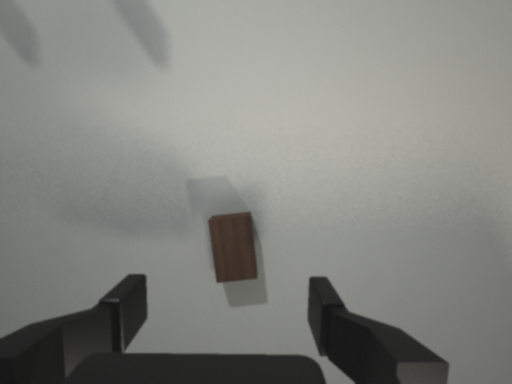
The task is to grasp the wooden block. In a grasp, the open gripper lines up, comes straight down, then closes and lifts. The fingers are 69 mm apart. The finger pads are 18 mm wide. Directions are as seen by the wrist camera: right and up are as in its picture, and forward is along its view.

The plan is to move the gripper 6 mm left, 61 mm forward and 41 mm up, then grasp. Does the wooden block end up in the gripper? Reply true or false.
false
